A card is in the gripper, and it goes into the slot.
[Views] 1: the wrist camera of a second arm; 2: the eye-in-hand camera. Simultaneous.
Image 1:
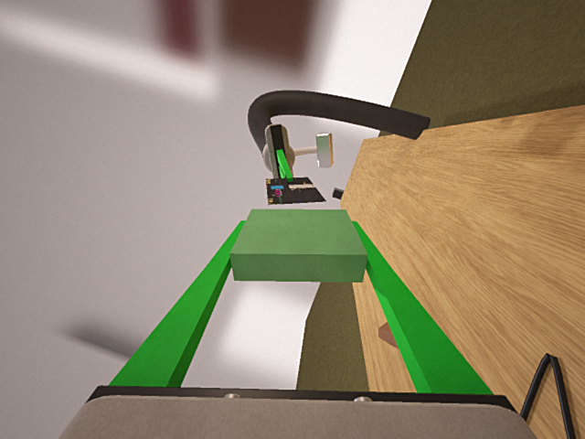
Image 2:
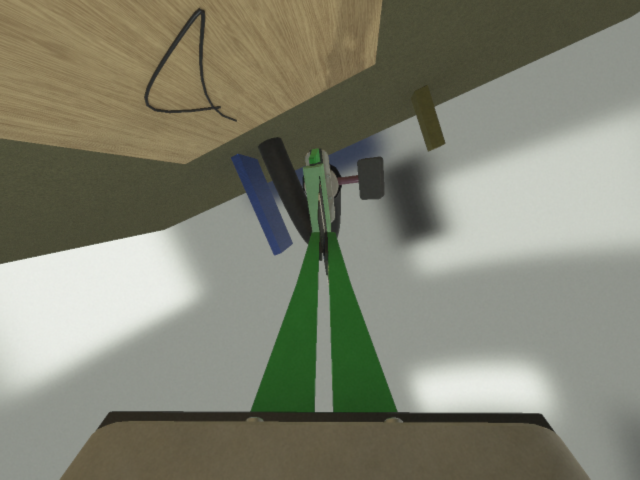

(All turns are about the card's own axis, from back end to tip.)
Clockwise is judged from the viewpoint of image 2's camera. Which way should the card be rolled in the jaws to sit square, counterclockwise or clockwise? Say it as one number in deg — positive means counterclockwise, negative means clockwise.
-7
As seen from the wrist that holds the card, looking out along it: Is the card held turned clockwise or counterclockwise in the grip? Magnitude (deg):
counterclockwise, 7°
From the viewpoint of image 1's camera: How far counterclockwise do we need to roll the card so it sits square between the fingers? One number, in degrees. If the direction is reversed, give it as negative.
7
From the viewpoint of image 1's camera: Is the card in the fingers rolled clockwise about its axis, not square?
yes
